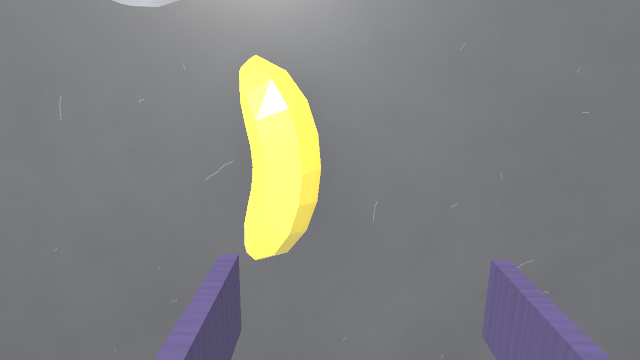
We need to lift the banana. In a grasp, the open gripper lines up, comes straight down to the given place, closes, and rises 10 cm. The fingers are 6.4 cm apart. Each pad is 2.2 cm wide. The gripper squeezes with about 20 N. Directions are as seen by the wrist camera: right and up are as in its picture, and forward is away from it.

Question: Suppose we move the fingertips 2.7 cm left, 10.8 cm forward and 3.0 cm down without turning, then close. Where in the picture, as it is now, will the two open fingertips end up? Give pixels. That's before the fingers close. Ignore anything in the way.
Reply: (230, 290) and (349, 293)

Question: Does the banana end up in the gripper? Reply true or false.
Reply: false

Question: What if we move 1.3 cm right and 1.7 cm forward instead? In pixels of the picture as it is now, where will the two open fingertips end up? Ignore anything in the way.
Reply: (293, 274) and (502, 279)

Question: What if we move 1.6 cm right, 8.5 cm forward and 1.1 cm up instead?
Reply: (310, 217) and (445, 220)

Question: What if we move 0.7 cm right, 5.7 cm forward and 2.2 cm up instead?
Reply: (285, 197) and (443, 200)

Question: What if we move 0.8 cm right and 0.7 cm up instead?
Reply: (270, 265) and (514, 270)

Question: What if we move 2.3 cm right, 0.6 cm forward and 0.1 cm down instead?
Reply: (326, 287) and (557, 292)

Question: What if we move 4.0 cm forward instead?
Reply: (262, 260) and (439, 264)

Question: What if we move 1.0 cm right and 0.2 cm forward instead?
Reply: (278, 288) and (517, 293)
